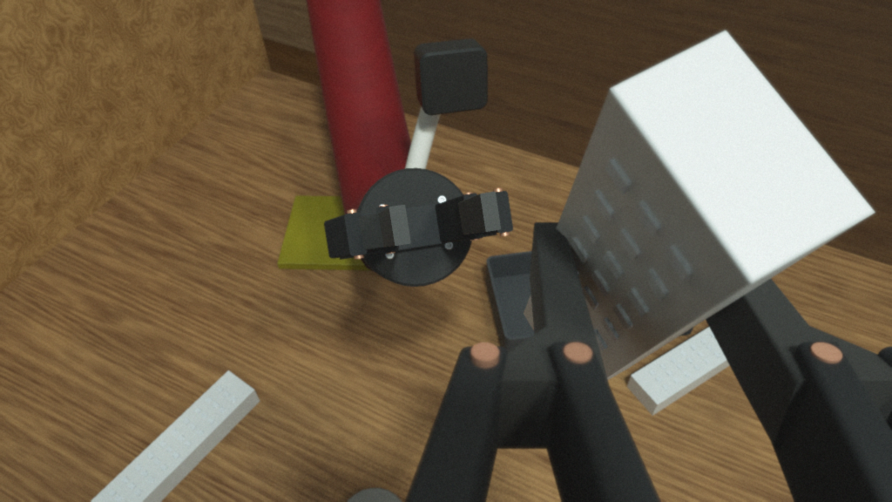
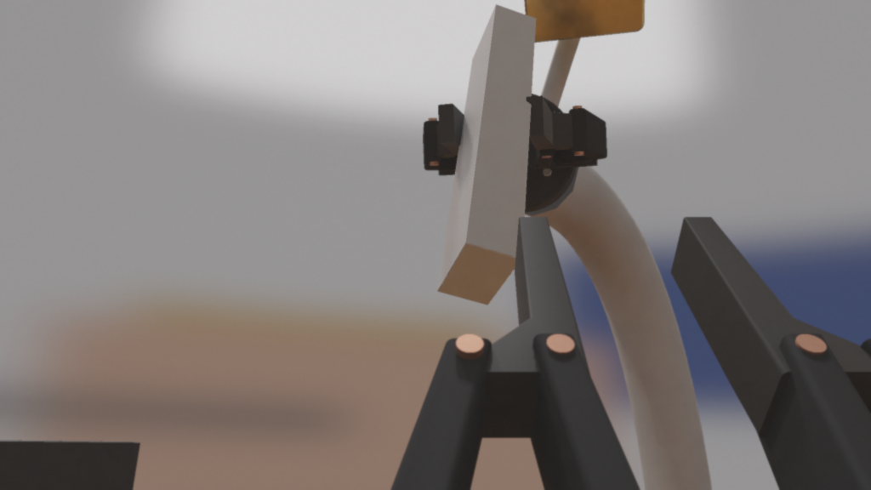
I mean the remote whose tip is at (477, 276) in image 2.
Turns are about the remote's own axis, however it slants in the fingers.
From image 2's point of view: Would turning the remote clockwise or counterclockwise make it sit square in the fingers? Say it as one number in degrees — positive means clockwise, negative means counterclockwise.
-28.5
